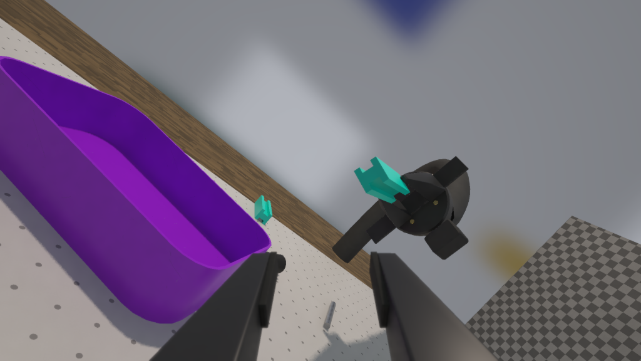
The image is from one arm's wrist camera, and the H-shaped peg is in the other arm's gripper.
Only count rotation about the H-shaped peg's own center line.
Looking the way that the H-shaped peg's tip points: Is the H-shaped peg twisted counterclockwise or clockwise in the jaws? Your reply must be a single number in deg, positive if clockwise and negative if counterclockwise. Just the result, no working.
-9

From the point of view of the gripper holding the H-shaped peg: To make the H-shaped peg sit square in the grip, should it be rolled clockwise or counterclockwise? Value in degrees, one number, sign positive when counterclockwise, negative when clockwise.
-9
